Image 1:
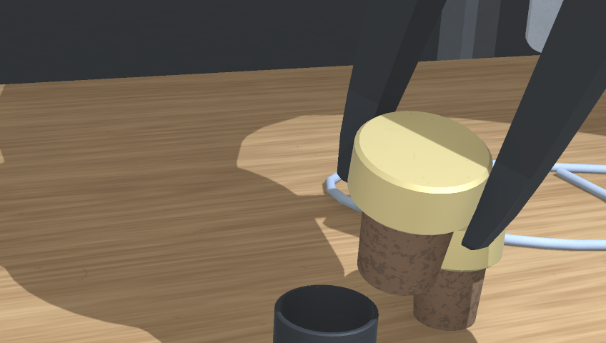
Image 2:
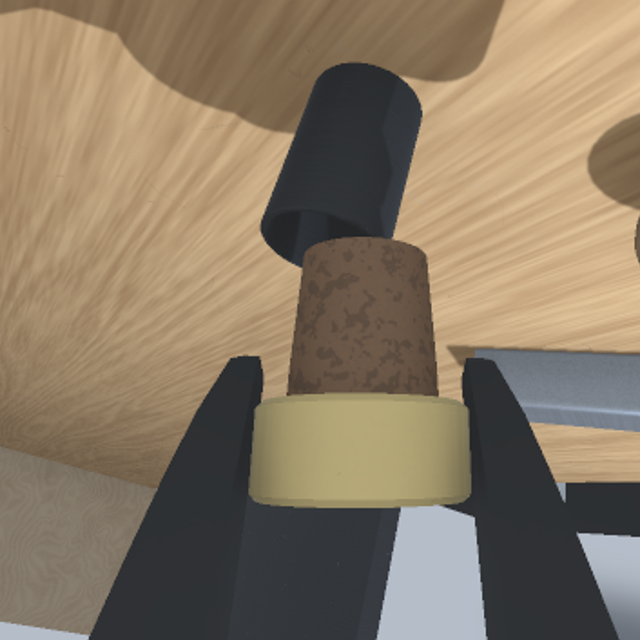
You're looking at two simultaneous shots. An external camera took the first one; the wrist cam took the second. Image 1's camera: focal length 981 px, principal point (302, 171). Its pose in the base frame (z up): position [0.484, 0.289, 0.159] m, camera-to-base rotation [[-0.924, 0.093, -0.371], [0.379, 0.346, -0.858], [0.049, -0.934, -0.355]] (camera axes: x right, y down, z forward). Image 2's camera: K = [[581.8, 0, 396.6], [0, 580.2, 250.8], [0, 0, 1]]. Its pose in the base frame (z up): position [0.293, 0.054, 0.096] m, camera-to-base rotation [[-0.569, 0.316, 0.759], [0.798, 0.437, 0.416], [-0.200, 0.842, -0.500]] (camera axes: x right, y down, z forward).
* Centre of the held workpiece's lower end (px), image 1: (397, 267)
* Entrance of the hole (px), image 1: (326, 308)
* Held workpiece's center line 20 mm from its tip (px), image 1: (411, 206)
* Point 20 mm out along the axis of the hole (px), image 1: (331, 236)
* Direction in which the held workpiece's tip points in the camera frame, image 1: [-0.11, 0.80, 0.59]
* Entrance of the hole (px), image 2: (323, 246)
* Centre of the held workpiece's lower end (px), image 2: (365, 258)
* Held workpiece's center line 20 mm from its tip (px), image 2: (363, 378)
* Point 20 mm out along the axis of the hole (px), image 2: (294, 337)
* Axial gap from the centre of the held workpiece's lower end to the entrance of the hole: 9 mm
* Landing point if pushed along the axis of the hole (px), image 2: (377, 214)
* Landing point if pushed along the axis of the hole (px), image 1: (394, 299)

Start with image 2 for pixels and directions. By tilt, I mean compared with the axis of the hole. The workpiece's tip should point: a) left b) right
b

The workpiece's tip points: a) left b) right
a

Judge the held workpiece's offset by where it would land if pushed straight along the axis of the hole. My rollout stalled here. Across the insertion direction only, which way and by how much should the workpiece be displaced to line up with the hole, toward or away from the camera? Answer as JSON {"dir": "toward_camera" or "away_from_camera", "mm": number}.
{"dir": "away_from_camera", "mm": 17}

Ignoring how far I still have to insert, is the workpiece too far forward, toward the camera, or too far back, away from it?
It's too far forward.

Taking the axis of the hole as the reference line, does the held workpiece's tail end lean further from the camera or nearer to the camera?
Further

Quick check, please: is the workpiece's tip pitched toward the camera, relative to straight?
Yes
